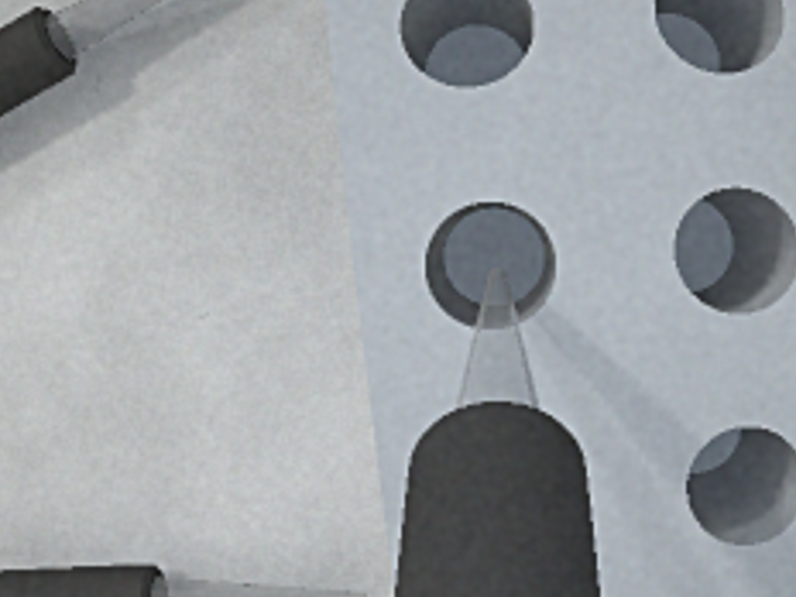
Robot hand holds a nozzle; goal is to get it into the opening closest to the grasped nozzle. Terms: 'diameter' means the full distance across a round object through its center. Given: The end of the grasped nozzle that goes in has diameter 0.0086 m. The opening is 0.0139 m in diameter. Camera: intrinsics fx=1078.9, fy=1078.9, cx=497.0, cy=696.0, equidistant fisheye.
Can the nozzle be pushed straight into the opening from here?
No. Swing the nozzle's rear end 21 deg toward the top of the picture, pivoting on its tip. Then slide it straight in.
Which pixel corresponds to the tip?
[497, 275]
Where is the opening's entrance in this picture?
[490, 266]
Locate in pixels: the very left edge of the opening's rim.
[424, 266]
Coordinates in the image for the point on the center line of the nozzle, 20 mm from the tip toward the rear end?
[497, 366]
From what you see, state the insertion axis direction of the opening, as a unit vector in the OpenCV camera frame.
[0.01, -0.42, 0.91]
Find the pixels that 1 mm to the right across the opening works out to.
9.5
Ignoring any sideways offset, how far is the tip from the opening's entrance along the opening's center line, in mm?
Hard to tell from nearly end-on: about 0 to 5 mm. A look from the side would settle it.
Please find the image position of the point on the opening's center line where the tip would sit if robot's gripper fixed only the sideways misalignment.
[490, 266]
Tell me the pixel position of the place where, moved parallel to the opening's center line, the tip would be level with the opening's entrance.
[497, 274]
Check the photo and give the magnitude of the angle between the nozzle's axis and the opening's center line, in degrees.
21
